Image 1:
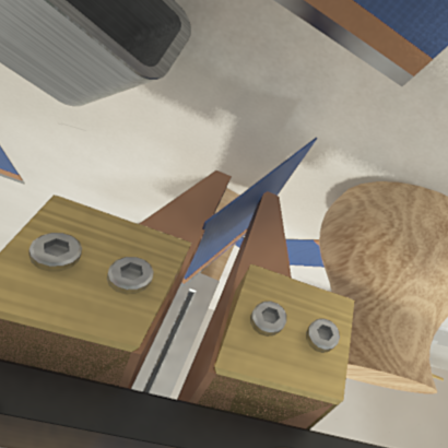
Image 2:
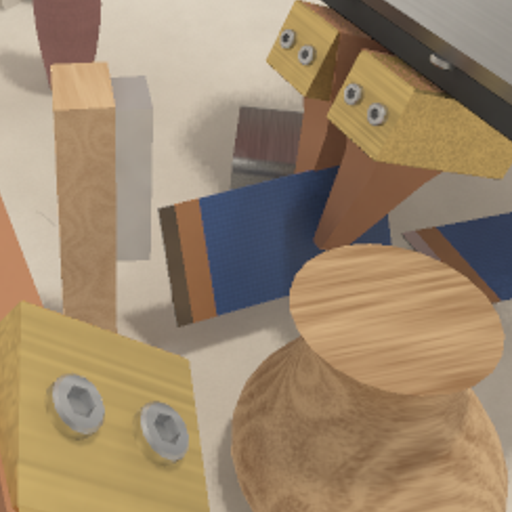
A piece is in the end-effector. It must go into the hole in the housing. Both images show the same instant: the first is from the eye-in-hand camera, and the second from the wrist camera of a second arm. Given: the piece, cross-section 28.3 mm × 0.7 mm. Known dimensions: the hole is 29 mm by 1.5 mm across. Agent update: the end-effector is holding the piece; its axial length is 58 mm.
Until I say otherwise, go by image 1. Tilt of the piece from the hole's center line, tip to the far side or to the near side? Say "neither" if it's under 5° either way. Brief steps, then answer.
Tip at (222, 252)
50 mm back along its center line: (257, 191)
If it were straight, that would be at (318, 223)
The difference has a component of 51.2 px to the near side
At about 4.2 px/mm, that's 51.2 / 4.2 = 12.2 mm
Its tail end leans asin(12.2 / 50) = 14° that way, so its tip points to the far side
Answer: Far side

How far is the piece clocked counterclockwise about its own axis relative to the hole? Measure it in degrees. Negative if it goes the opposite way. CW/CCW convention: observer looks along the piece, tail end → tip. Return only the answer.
-26

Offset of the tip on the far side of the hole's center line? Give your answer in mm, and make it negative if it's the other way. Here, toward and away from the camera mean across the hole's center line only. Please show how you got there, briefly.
Image 1: tip at (222, 252), hole at (169, 341)
Image 2: tip at (167, 268), hole at (148, 170)
Let g be the gap along the axis, d the offset away from image 1's camera, and s the offset downward in image 1
s ≈ -22.5 mm
In image 1 it looks 9.3 mm out along the axis: 0.3 g + 0.92 d + 0.26 s = 9.3
In image 2 it looks 2.9 mm out along the axis: 0.99 g + 0.04 d + 0.1 s = 2.9
Solving: g = 4.6 mm, d = 15.0 mm
Answer: 15.0

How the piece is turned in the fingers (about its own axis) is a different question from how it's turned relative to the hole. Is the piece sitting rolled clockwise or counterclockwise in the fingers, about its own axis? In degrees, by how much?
Clockwise, 26°

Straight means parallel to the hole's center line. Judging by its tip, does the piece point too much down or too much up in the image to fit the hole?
down

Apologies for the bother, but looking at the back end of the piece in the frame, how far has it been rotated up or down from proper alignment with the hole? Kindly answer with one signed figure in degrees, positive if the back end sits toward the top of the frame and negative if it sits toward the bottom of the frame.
+9°
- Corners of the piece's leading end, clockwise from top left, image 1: (182, 283), (256, 222), (257, 224), (184, 285)
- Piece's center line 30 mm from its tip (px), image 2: (283, 237)
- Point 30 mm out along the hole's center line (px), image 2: (288, 162)
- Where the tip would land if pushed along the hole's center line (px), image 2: (147, 269)
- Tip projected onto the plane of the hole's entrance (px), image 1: (216, 254)

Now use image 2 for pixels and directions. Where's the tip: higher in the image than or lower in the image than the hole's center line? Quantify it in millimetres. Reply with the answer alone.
Lower, 21.5 mm
